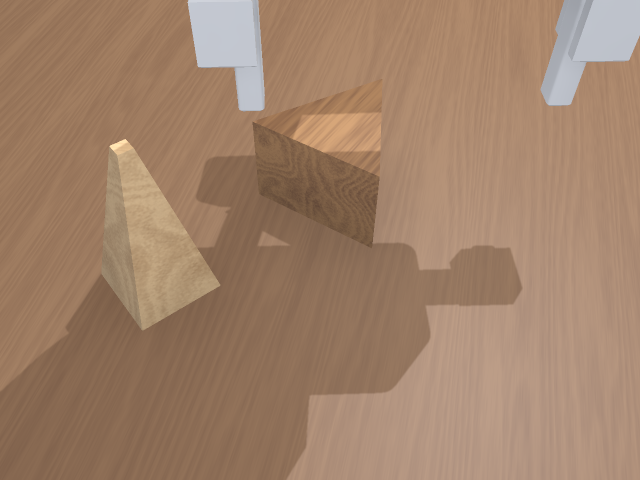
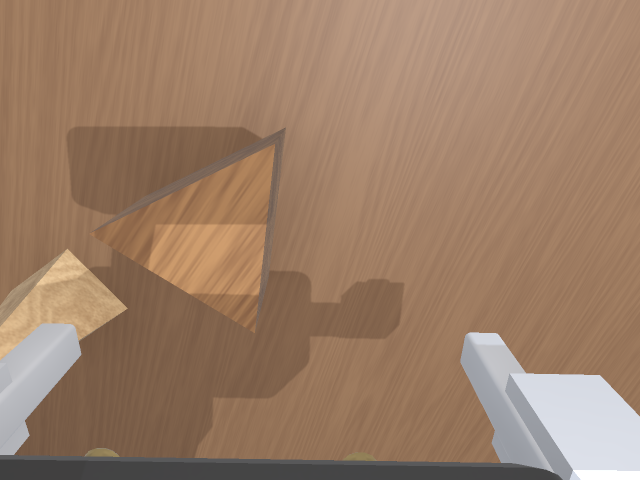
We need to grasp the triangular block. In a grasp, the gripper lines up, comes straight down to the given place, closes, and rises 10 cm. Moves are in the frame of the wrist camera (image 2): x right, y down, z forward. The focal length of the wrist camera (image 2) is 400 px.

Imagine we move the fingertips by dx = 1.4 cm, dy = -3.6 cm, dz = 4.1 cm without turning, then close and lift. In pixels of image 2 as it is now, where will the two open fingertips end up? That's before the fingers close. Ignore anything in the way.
[186, 212] and [460, 220]

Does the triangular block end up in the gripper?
No.
